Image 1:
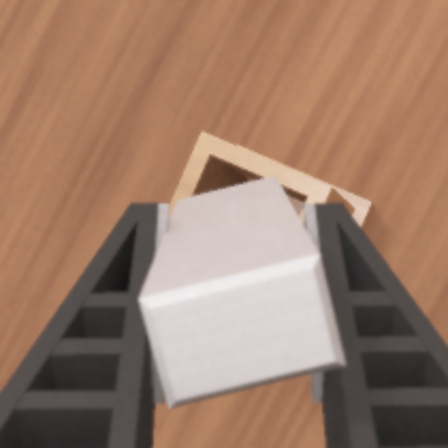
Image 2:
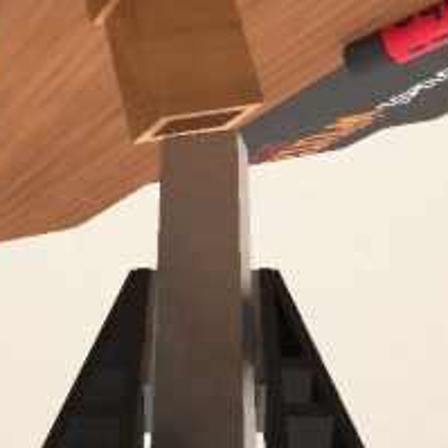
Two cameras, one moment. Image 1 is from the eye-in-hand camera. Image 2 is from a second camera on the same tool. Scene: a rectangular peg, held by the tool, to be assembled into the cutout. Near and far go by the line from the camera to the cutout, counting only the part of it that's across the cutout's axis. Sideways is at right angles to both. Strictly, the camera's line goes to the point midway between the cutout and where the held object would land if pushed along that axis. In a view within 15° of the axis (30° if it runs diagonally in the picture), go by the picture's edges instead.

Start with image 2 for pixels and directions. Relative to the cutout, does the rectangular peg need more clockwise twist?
Yes.

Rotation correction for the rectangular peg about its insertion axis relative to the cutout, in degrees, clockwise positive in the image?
+37

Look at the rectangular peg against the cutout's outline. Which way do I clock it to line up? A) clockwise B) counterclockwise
A

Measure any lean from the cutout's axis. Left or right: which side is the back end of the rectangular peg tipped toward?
Left

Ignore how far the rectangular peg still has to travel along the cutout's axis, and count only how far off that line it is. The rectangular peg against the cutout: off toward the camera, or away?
toward the camera

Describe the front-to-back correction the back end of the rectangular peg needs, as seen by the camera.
Leaning away from the camera

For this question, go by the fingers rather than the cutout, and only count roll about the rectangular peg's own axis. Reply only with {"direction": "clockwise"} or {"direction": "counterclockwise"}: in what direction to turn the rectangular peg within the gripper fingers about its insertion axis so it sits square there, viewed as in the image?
{"direction": "clockwise"}

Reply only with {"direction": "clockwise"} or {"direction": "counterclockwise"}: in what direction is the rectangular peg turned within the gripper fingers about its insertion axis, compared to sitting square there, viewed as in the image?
{"direction": "counterclockwise"}
